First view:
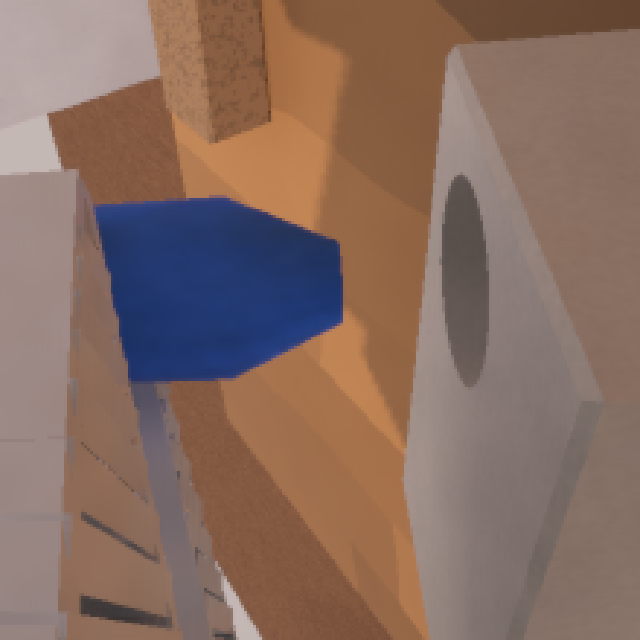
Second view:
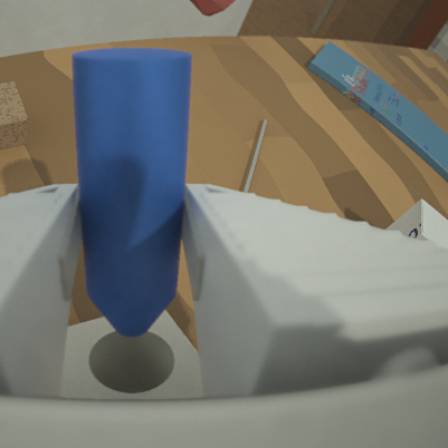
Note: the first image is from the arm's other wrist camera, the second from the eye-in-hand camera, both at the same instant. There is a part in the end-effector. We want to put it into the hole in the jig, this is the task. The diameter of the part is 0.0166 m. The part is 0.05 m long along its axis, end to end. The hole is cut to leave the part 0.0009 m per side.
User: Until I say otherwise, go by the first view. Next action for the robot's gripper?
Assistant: It's lined up and straight, so slide it straight in.
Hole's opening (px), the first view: (462, 280)
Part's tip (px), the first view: (340, 282)
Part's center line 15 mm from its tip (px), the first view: (173, 290)
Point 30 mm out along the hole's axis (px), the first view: (122, 296)
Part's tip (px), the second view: (131, 323)
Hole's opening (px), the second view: (131, 358)
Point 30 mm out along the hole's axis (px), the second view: (133, 242)
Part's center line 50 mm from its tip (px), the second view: (131, 55)
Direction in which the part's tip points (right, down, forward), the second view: [0.00, 0.86, 0.50]
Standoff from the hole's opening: 10.3 mm
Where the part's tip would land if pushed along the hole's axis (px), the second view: (131, 357)
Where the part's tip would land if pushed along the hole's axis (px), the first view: (461, 276)
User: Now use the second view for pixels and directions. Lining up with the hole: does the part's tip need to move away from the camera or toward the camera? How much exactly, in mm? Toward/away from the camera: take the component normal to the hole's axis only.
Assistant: Toward, 0.4 mm
